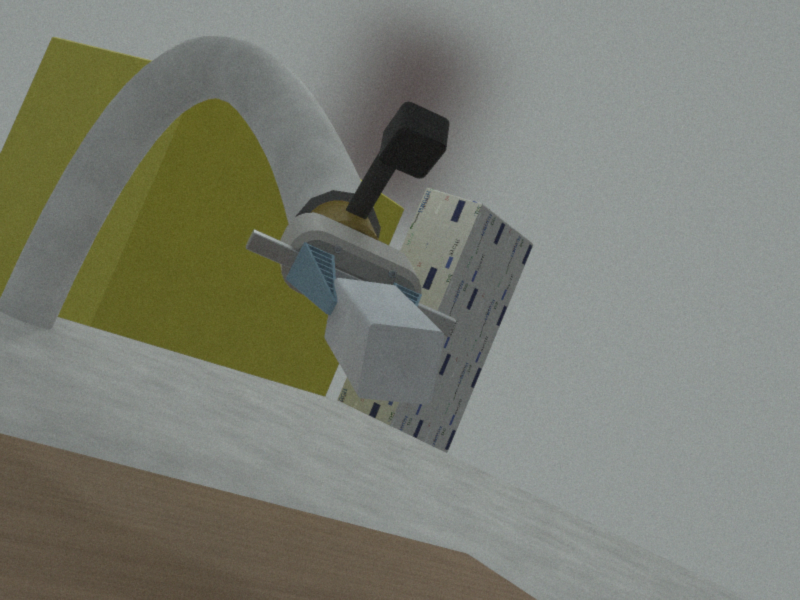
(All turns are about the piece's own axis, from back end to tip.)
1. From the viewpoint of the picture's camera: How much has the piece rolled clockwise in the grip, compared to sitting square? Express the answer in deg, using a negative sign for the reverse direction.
-16

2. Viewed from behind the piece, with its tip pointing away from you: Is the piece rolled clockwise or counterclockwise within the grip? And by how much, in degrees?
Clockwise, 16°

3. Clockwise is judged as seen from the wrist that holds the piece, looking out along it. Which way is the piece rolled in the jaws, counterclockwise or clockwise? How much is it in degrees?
Clockwise, 16°
